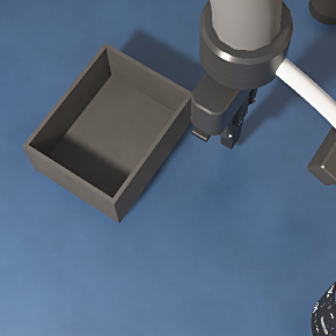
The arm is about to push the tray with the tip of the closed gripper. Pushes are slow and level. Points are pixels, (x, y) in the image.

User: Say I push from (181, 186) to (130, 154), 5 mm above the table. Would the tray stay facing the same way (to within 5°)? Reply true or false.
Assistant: true
